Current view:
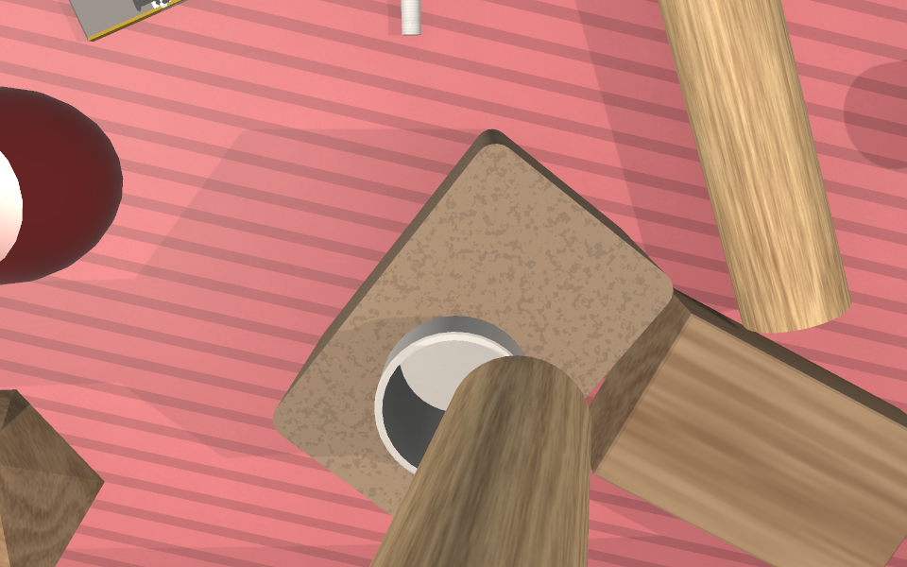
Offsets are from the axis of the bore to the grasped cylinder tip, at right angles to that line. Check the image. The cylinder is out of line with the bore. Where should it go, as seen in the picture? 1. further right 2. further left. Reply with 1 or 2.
2
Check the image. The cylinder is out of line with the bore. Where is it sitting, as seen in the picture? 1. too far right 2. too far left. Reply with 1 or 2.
1
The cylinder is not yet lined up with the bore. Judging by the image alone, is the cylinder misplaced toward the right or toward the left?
Toward the right
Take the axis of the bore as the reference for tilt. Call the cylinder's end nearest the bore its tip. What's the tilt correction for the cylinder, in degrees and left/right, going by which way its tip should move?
8° left
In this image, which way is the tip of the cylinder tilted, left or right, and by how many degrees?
Right, 8 degrees
